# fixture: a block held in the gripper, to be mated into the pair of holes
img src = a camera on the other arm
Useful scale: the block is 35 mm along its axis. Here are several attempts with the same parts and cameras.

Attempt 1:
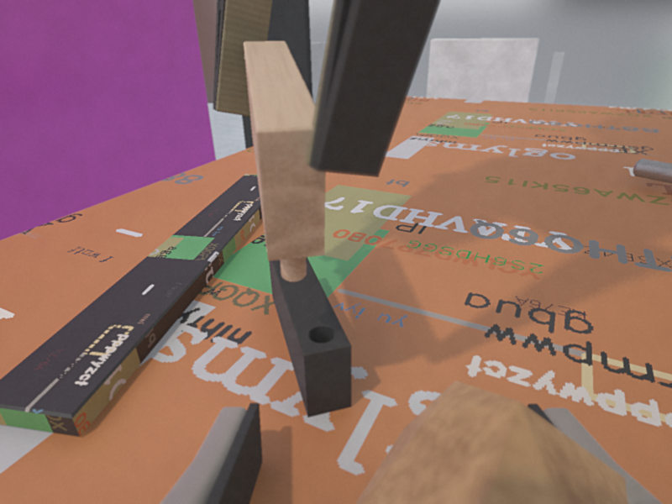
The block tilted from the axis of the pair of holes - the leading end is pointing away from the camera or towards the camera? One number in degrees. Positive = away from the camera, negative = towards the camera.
11
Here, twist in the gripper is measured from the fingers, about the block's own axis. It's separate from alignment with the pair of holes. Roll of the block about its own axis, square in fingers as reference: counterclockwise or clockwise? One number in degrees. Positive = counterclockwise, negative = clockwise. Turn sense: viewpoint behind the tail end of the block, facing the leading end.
-16
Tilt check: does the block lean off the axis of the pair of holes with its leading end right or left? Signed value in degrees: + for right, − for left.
-1
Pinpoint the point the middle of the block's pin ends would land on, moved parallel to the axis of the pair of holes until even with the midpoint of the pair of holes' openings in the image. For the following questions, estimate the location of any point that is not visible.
[288, 288]

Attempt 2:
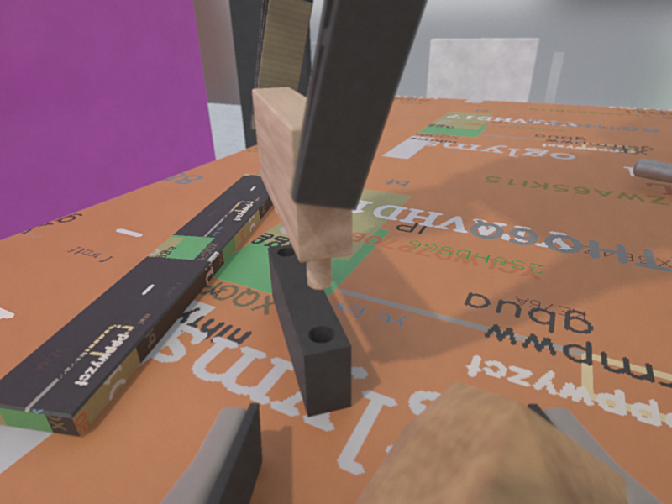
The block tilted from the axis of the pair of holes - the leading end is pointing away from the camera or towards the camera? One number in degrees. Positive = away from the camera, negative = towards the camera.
0
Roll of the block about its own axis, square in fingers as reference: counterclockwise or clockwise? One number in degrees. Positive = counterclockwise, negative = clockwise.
0
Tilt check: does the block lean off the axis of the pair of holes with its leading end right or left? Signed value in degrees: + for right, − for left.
0
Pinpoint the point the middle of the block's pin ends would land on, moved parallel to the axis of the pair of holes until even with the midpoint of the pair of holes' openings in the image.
[301, 286]

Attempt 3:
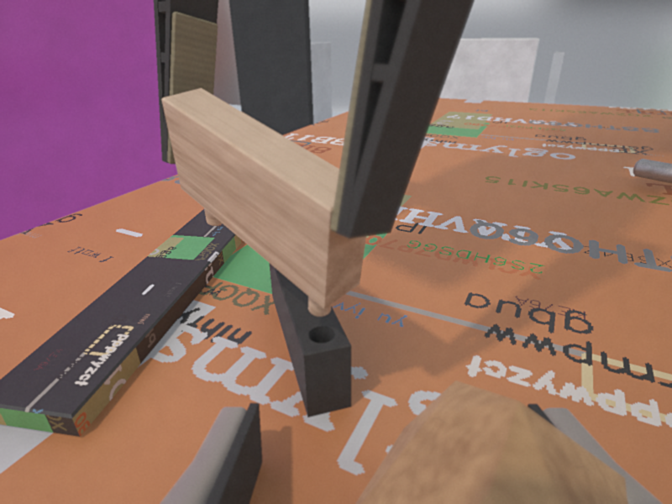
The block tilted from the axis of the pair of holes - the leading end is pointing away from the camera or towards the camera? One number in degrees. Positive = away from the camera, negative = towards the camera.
15
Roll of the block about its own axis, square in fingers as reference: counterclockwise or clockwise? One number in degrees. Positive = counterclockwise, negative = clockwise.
-1
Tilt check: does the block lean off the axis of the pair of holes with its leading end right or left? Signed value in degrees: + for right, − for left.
-2
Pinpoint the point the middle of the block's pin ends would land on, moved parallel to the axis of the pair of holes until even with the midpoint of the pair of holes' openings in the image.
[266, 292]

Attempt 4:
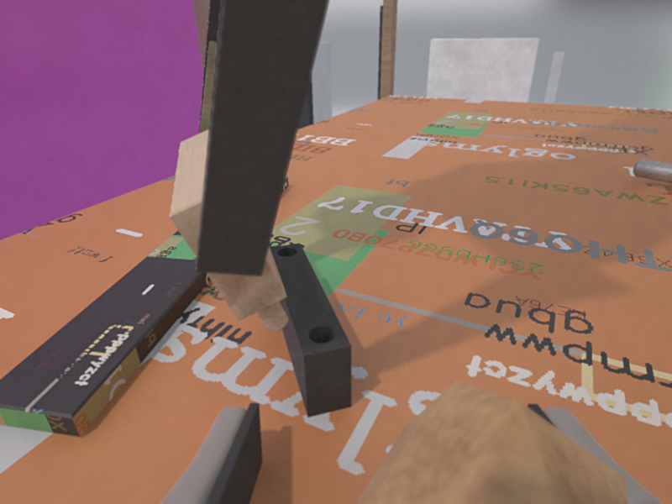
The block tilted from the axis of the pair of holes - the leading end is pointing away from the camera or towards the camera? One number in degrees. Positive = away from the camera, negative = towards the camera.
2
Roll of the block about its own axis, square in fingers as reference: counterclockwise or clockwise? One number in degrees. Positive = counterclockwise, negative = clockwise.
0
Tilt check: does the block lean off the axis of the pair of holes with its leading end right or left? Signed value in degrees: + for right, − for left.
20
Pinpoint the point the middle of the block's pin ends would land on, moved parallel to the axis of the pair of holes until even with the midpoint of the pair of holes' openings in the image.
[266, 292]

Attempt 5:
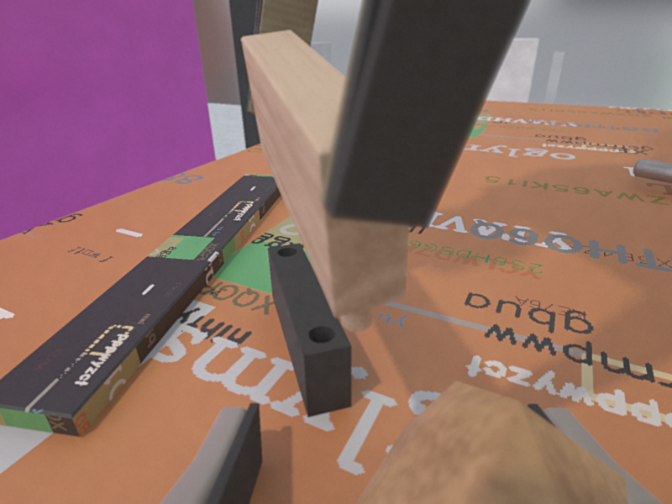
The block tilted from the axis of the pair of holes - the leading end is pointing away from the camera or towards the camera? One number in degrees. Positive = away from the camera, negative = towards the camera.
11
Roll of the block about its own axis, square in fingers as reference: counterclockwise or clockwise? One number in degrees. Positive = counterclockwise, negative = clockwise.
-1
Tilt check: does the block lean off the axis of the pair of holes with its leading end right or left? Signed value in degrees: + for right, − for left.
4
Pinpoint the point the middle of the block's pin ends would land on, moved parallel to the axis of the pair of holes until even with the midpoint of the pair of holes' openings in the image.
[323, 337]

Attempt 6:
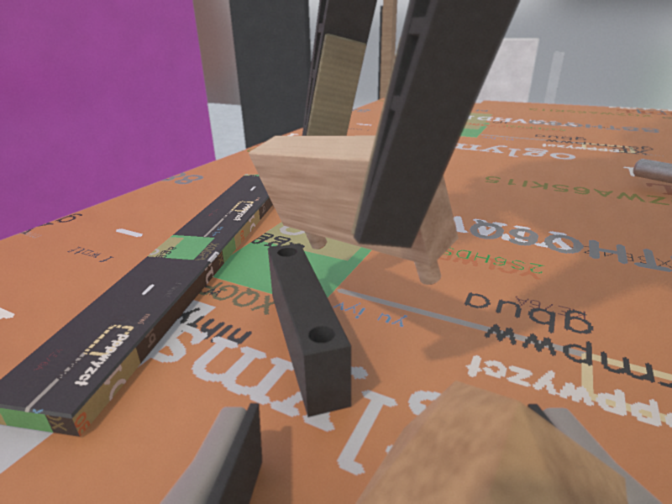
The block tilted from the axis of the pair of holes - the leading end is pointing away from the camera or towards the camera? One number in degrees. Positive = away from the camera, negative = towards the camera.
5
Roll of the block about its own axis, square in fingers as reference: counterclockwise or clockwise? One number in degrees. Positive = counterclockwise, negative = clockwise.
26
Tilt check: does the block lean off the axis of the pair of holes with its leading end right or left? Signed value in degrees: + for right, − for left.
19
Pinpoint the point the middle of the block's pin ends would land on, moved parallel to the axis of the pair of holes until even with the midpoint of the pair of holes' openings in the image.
[367, 276]

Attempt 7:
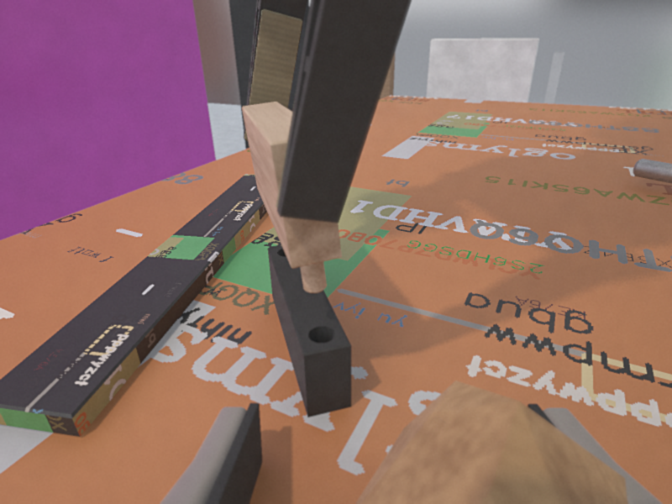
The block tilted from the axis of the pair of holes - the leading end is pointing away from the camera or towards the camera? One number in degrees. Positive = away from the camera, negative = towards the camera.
-1
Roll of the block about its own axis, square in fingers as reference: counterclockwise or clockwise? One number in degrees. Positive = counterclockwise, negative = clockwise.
0
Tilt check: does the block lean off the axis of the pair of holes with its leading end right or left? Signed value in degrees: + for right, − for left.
5
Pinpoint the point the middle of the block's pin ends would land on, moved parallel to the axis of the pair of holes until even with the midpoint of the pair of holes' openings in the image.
[298, 281]

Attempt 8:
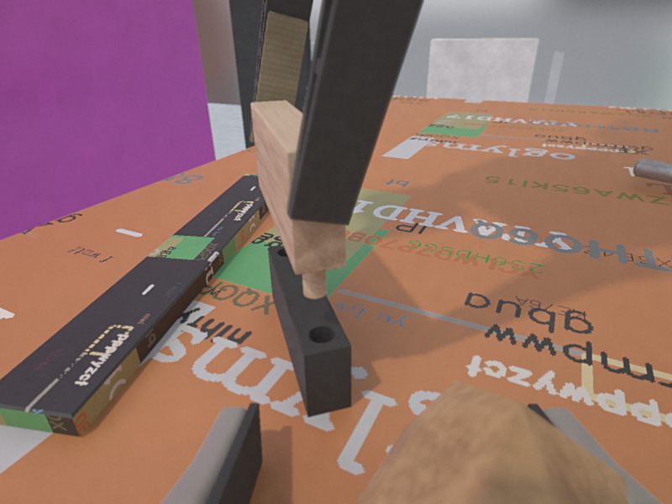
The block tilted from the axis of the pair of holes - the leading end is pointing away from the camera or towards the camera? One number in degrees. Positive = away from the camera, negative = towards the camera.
0
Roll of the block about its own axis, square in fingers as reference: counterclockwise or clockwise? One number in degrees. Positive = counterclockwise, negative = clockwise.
0
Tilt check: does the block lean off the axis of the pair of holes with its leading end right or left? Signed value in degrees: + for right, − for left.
0
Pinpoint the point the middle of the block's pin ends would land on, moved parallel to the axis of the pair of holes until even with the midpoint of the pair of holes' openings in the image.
[297, 281]
